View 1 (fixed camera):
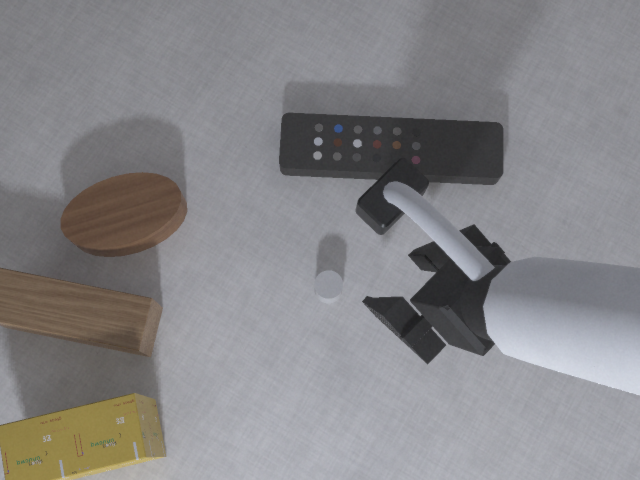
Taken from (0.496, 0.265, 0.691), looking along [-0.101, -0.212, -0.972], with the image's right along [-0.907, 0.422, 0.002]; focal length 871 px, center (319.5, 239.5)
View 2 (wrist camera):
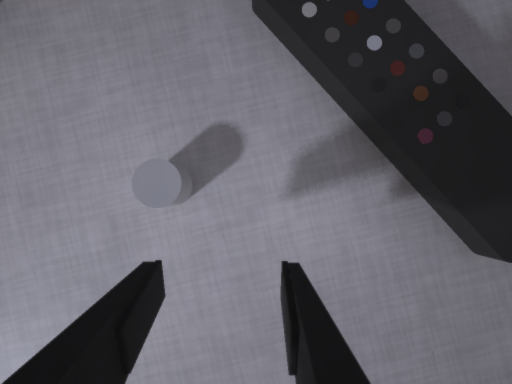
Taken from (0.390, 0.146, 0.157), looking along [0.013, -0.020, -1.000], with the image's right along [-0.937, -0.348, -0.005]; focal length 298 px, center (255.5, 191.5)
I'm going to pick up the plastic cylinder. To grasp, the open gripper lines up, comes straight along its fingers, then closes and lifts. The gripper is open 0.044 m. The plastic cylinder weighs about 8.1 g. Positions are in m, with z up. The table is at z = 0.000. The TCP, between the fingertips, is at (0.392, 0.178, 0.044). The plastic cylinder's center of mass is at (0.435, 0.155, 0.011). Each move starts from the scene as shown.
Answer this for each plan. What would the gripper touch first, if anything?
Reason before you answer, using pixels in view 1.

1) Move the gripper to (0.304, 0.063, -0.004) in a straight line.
Path of the gripper's tip: (394, 282) to (421, 129)
Height above the table: 0.044 m to -0.004 m
After 0.081 m, a finger hits the remote at (433, 175).
Answer: The remote

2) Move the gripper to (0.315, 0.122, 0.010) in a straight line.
Path of the gripper's tip: (394, 282) to (444, 190)
Height above the table: 0.044 m to 0.010 m
After 0.084 m, a finger hits the remote at (454, 175).
Answer: The remote
